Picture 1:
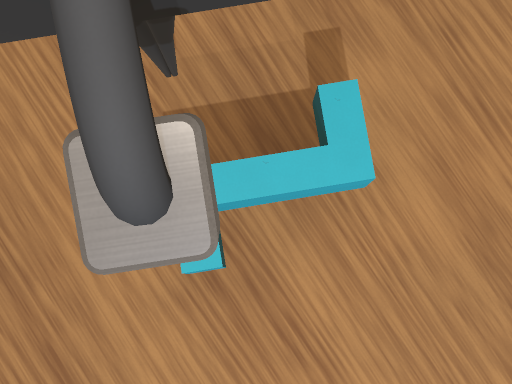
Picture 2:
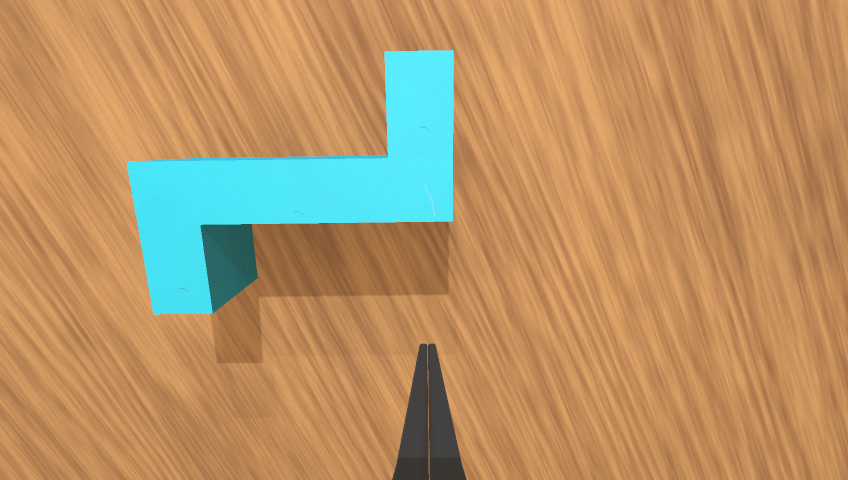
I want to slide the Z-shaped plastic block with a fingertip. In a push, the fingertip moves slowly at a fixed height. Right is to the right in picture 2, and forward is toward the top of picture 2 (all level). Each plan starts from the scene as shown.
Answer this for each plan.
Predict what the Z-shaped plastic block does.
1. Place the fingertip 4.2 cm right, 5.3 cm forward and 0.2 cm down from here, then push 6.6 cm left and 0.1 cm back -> It slides along with almost no turn.
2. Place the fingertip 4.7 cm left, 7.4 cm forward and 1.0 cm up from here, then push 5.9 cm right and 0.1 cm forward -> It slides, and turns clockwise by about 15° (seen from above).
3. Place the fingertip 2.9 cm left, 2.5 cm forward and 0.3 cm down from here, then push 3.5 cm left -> It slides, and turns clockwise by about 10° (seen from above).
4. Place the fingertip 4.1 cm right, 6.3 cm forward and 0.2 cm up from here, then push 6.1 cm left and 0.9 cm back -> It slides along with almost no turn.
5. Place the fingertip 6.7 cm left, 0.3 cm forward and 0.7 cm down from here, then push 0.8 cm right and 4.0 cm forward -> It slides, and turns clockwise by about 20° (seen from above).
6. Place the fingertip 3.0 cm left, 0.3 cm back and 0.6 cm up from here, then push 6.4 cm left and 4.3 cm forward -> It slides, and turns clockwise by about 15° (seen from above).
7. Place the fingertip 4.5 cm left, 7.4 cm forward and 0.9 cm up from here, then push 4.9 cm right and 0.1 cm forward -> It slides, and turns clockwise by about 10° (seen from above).
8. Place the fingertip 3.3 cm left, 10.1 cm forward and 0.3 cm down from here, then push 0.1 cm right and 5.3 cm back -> It slides along with almost no turn.
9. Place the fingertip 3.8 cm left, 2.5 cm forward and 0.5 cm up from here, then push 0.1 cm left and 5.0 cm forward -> It slides, and turns clockwise by about 30° (seen from above).
